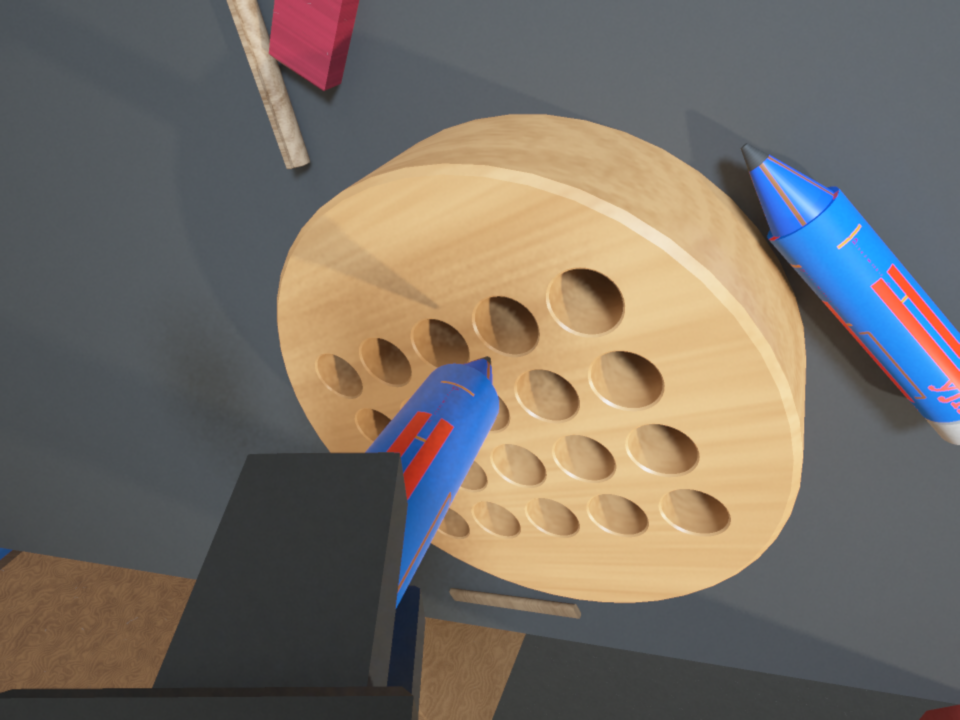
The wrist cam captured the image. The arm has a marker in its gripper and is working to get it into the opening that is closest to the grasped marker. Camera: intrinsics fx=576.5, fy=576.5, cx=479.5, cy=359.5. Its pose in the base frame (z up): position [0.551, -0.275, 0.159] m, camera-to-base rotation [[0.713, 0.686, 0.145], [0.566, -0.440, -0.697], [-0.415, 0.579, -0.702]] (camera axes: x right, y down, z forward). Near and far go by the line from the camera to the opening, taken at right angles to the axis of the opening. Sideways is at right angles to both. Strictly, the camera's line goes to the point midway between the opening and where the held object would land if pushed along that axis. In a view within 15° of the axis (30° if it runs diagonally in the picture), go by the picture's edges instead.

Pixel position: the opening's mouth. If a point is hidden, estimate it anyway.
(505, 327)
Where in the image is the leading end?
(487, 359)
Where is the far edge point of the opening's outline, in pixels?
(490, 347)
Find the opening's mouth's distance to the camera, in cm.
15.5 cm
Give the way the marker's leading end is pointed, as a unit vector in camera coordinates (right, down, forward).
[0.29, -0.42, 0.86]
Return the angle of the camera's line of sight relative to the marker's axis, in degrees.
30
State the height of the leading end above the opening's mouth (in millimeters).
11.3
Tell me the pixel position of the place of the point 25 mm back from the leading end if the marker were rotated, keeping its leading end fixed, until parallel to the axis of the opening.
(443, 423)
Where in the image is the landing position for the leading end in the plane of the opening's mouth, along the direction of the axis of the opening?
(504, 335)
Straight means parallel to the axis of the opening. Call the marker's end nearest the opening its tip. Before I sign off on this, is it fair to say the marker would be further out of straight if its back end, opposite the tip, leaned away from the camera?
No
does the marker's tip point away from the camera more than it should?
yes
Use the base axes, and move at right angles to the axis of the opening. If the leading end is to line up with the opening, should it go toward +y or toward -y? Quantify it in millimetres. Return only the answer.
2.1 mm +y
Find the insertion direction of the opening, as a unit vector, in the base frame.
[0.00, 0.00, -1.00]
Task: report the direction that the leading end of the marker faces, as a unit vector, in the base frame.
[0.05, -0.25, -0.97]
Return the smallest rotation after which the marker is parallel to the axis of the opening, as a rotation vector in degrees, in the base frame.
[15, 3, 0]
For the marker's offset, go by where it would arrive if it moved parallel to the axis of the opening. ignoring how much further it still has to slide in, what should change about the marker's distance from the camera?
make it closer
